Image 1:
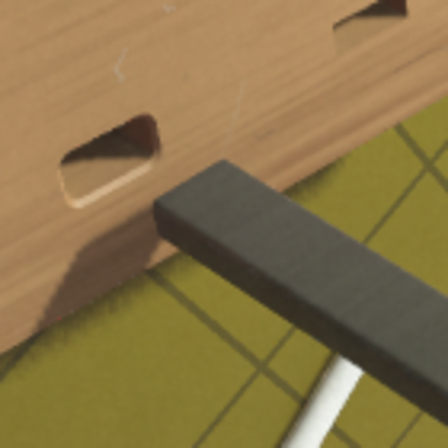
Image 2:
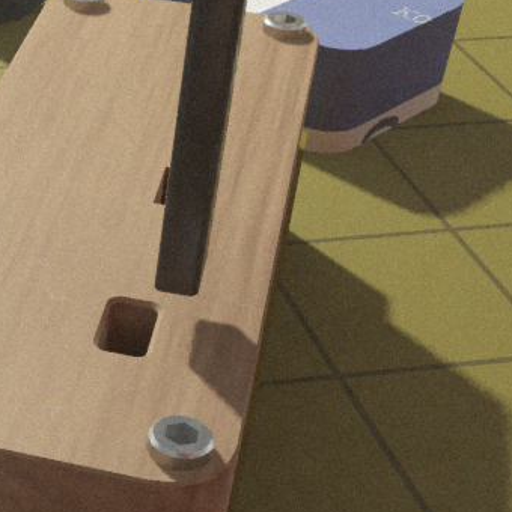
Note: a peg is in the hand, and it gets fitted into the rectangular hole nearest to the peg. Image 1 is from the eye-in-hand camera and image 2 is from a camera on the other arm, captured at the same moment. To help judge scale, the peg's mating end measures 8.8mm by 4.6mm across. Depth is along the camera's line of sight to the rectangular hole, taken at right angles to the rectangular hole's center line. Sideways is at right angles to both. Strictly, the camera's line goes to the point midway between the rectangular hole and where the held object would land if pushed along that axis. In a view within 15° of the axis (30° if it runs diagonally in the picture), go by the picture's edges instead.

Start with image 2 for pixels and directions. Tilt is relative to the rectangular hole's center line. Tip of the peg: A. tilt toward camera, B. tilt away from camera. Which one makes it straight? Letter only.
B
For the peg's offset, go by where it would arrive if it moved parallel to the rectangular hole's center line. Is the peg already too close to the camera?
No
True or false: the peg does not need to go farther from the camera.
True
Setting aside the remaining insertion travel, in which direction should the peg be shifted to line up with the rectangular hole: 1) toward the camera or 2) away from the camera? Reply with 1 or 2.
1
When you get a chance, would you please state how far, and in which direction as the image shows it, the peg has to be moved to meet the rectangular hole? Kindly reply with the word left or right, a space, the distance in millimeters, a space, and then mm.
left 4.6 mm
